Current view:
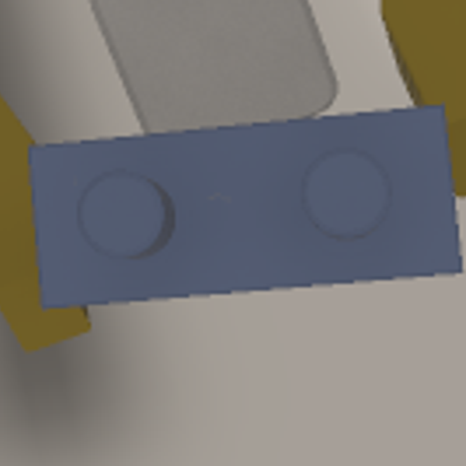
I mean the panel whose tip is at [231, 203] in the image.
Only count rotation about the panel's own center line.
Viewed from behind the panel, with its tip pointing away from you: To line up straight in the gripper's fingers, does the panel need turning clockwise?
Yes
